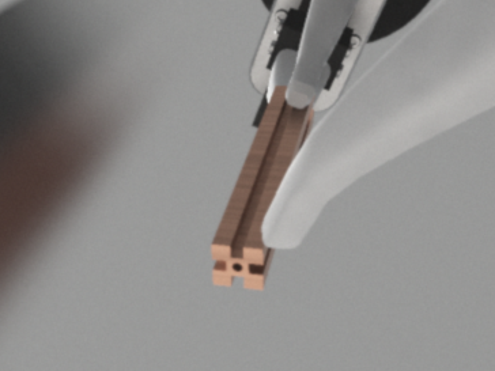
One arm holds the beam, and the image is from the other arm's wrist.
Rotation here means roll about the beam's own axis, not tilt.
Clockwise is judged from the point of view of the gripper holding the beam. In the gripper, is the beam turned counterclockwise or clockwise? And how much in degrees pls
Clockwise, 20°

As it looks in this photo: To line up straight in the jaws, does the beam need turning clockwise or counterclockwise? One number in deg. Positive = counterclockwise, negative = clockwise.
-20

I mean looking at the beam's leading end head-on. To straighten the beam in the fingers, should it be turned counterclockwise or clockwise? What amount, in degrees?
Clockwise, 20°

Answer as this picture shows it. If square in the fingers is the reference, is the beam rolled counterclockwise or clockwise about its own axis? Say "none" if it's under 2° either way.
Counterclockwise
